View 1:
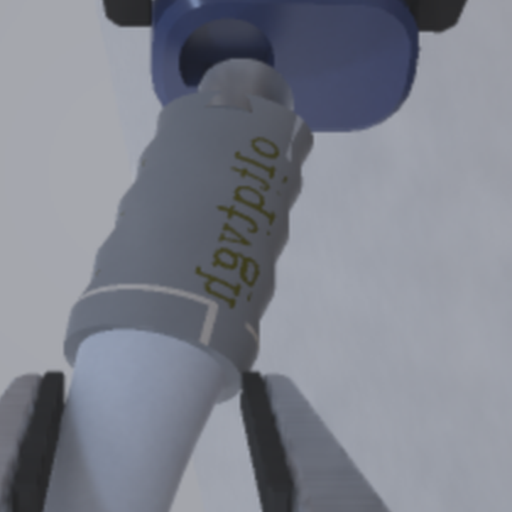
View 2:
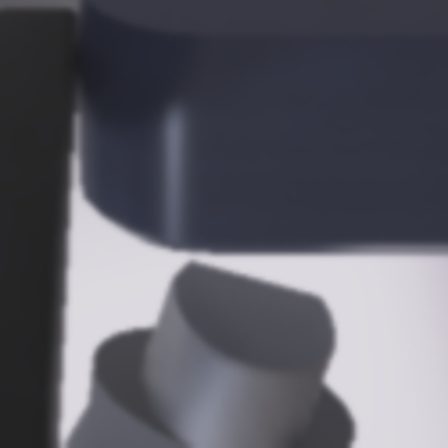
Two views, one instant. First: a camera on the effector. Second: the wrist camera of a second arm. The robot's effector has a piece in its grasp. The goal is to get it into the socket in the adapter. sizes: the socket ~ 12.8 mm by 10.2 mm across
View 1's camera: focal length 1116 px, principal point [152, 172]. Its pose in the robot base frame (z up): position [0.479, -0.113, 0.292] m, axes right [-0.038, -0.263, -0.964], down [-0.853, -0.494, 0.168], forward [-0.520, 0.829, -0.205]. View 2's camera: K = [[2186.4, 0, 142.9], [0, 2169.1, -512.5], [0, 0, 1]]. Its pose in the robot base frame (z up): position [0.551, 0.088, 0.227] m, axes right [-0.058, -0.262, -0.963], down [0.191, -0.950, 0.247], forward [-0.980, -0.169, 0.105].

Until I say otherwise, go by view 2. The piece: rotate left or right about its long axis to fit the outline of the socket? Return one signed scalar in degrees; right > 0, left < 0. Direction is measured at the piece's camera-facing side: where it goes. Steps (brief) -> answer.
Across its tip, its midline runs from [174, 286] to [335, 330]
Matched to the socket, that would run from [173, 289] to [335, 327]
So it's rolled about 3° left
Final answer: 3

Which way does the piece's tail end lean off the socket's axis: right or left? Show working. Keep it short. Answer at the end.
Tip at [254, 308]
10 mm back along its center line: [215, 419]
If it were straight, that would be at [253, 437]
The difference has a component of 37.9 px left
At about 14.23 px/mm, that's 37.9 / 14.23 = 2.7 mm
Its tail end leans asin(2.7 / 10) = 16° that way, so its tip points right
Final answer: Left

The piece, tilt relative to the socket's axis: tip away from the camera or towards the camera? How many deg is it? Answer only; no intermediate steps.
Towards, 8°
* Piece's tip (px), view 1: [246, 97]
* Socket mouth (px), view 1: [226, 62]
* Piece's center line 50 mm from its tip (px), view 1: [139, 398]
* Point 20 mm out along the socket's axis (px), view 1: [236, 136]
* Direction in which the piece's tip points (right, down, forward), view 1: [0.26, -0.61, 0.75]
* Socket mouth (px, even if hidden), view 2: [226, 187]
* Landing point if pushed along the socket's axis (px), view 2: [256, 185]
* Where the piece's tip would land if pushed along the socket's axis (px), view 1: [241, 65]
